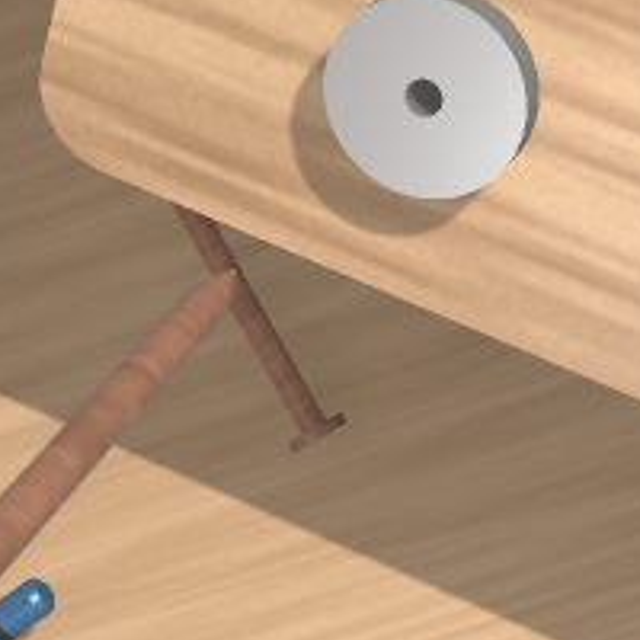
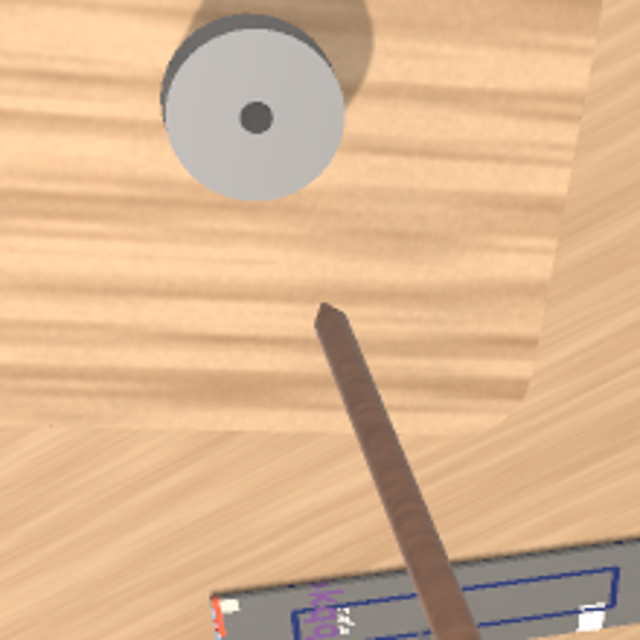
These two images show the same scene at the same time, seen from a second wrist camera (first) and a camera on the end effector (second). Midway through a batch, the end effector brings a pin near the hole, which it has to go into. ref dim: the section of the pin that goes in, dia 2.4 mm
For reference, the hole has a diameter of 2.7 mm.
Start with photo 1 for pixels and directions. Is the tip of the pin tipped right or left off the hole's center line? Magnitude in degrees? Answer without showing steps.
0°
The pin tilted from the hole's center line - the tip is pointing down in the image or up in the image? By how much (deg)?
Up, 6°
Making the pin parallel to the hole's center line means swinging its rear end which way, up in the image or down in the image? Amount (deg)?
Up, 6°
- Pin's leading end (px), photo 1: (233, 272)
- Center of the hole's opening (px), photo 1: (423, 98)
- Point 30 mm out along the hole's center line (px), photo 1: (243, 255)
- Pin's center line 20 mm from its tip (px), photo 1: (54, 474)
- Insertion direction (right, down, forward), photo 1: [0.25, -0.28, 0.93]
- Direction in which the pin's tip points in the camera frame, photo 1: [0.26, -0.38, 0.89]
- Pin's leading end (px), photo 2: (323, 304)
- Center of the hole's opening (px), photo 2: (256, 117)
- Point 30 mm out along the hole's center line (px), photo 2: (321, 299)
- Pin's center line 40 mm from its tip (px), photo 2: (439, 591)
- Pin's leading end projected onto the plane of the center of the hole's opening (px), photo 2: (254, 113)
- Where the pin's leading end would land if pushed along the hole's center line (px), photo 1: (424, 103)
